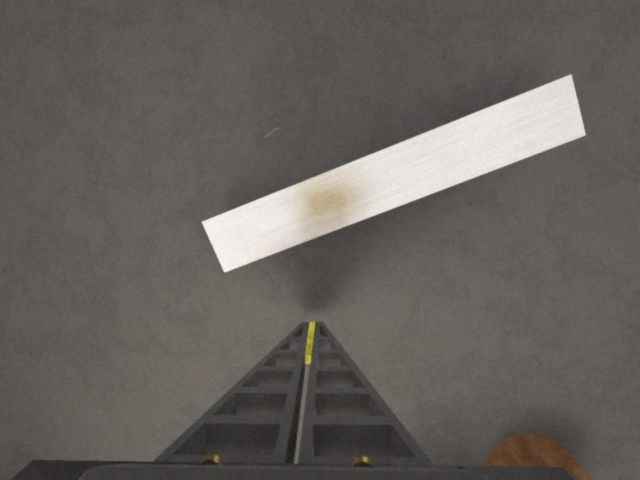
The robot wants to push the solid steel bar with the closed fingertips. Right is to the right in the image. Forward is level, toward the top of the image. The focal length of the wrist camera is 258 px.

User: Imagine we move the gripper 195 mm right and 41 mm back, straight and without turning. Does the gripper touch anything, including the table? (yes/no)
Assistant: no

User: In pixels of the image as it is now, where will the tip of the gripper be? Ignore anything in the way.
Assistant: (632, 393)
